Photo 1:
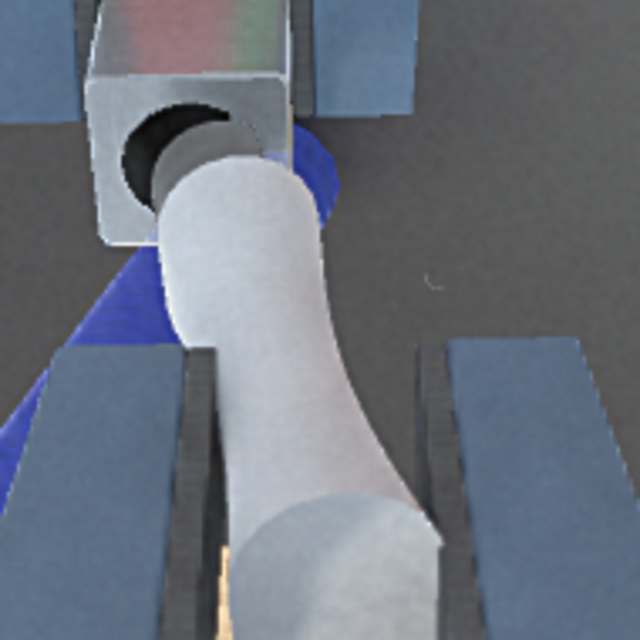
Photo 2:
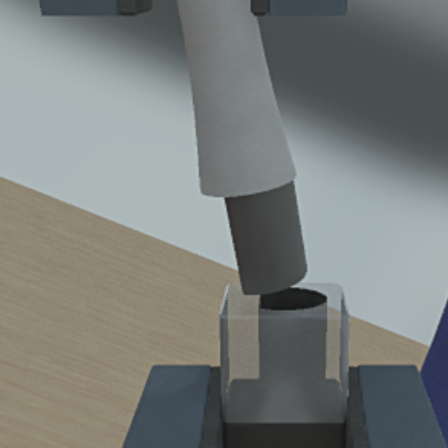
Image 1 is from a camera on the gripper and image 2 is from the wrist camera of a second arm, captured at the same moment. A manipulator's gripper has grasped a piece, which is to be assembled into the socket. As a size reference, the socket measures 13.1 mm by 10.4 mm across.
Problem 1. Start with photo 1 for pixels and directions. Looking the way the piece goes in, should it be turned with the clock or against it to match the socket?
With it

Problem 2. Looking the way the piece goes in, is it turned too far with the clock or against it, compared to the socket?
Against it

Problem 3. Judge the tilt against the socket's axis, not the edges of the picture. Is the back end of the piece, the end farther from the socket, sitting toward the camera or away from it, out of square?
Toward the camera

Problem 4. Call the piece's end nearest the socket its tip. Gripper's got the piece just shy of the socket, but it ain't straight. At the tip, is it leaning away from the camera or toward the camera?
Away

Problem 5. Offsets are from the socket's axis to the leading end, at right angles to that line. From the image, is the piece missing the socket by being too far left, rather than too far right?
No

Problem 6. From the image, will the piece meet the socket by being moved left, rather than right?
Yes

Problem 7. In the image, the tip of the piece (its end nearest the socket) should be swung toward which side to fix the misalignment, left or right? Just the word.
right

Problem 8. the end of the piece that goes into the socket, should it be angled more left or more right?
right
